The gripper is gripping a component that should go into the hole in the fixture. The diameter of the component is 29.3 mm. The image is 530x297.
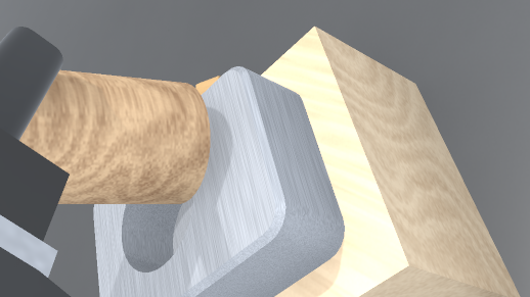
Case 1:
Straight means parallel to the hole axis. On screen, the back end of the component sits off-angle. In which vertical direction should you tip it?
Up

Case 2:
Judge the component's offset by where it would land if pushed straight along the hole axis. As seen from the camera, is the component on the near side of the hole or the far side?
near

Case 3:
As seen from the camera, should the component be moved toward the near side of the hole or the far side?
far

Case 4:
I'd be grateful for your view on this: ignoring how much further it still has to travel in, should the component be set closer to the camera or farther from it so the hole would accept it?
farther

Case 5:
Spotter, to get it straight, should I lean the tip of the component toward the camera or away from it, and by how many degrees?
Away from the camera, 5°

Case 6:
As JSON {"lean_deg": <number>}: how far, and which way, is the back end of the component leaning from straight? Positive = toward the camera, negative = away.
{"lean_deg": -5}

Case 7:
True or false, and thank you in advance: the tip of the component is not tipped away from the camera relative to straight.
True

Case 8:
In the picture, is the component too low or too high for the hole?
It's too high in the picture.
